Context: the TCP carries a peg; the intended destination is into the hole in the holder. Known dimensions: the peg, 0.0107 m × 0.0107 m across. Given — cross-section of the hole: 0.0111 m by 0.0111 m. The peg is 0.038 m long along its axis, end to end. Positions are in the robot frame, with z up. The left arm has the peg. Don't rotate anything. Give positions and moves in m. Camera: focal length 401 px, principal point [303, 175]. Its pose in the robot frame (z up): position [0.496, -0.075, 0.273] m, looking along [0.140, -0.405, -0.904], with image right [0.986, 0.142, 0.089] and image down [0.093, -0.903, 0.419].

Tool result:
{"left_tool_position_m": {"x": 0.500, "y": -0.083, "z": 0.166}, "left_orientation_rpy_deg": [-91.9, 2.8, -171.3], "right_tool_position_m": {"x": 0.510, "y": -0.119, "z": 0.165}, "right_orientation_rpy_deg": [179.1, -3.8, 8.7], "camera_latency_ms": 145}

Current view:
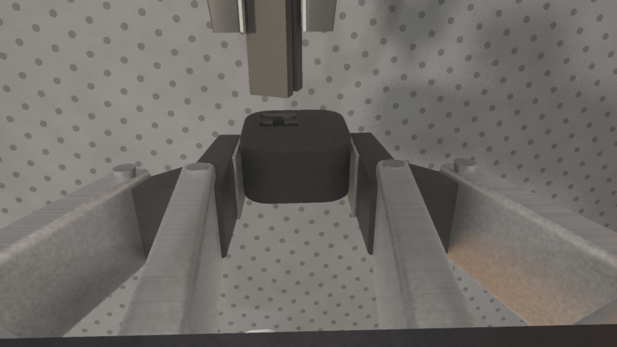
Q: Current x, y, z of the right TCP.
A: {"x": 0.510, "y": -0.119, "z": 0.165}

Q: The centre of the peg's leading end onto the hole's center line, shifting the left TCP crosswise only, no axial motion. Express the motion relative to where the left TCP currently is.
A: {"x": 0.000, "y": 0.000, "z": -0.006}
